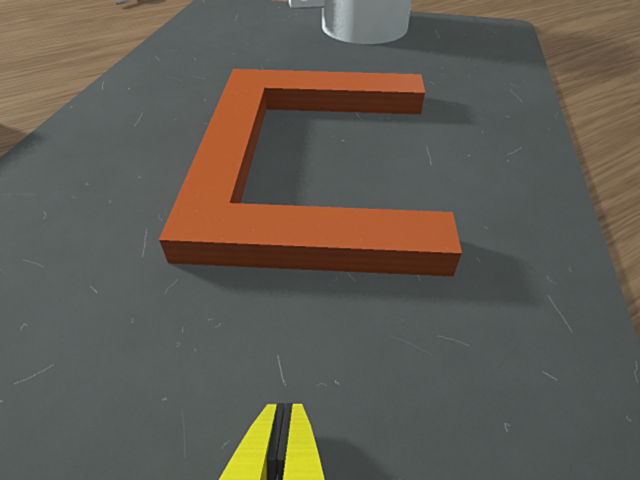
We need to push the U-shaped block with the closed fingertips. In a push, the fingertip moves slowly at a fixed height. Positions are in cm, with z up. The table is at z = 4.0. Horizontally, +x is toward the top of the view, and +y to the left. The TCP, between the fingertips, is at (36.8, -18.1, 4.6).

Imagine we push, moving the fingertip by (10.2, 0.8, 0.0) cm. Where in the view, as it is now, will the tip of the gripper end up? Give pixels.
(280, 200)

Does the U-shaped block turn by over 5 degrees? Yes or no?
No

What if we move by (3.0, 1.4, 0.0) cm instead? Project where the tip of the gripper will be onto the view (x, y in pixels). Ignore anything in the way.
(250, 330)

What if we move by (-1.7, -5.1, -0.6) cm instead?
(450, 476)

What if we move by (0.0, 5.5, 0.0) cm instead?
(114, 411)

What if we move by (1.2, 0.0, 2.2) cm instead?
(283, 342)
